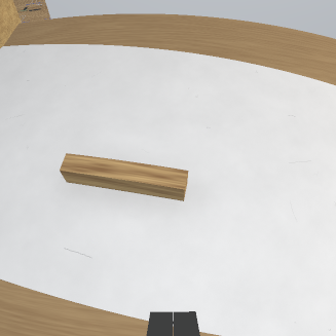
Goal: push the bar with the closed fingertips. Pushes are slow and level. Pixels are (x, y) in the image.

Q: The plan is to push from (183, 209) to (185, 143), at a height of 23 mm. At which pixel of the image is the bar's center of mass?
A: (123, 176)

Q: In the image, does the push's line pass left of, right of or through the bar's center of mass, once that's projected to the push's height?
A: Right of it

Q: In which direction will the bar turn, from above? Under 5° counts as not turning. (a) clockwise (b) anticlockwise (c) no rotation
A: b
